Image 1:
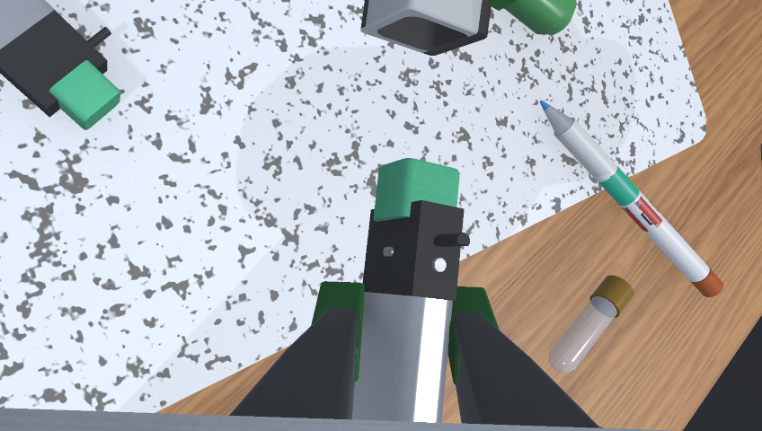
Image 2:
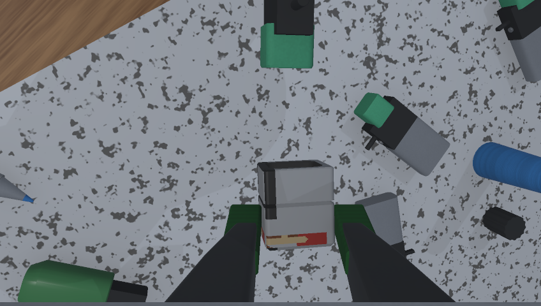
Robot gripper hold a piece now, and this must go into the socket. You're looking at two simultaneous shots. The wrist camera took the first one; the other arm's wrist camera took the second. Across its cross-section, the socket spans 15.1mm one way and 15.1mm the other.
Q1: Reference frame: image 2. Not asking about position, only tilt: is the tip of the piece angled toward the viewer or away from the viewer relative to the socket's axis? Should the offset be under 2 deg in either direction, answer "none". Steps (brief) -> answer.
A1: If it were straight, the piece would be seen about 96° from end-on
It's seen about 90° from end-on
Its tail end leans 96 - 90 = 6° toward the viewer, so its tip points away from the viewer
So: away

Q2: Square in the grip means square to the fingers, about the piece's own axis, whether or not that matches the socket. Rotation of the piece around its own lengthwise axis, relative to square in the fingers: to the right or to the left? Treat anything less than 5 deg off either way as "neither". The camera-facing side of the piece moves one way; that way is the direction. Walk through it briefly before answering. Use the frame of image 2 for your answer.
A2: Across its tip, its midline runs from (263, 67) to (307, 68)
Square in the fingers, that would run from (268, 67) to (302, 68)
So it's rolled about 27° to the left
So: left

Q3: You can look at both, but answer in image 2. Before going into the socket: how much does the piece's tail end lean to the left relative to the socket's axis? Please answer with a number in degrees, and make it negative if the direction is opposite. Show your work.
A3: Tip at (285, 68)
10 mm back along its center line: (286, 33)
If it were straight, that would be at (284, 33)
The difference has a component of 1.8 px to the right
At about 3.41 px/mm, that's 1.8 / 3.41 = 0.5 mm
Its tail end leans asin(0.5 / 10) = 3° that way, so its tip points to the left
So: -3

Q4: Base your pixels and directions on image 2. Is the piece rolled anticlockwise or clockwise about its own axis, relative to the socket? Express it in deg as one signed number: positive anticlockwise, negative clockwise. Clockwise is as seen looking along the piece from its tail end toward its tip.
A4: 3

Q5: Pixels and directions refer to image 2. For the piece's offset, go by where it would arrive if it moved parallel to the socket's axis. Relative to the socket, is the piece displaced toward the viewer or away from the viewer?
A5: Toward the viewer

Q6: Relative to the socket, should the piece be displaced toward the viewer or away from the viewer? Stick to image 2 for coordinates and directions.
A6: Away from the viewer
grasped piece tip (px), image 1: (419, 168)
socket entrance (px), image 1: (422, 35)
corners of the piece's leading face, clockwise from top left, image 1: (377, 166), (408, 156), (462, 170), (428, 178)
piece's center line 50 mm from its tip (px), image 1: (394, 408)
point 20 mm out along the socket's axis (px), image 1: (410, 125)
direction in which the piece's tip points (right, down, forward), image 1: [0.11, -0.98, 0.14]
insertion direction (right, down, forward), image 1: [0.13, -0.99, 0.03]
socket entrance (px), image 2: (292, 164)
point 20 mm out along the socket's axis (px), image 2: (291, 99)
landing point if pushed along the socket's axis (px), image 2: (288, 165)
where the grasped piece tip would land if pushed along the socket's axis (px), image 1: (436, 34)
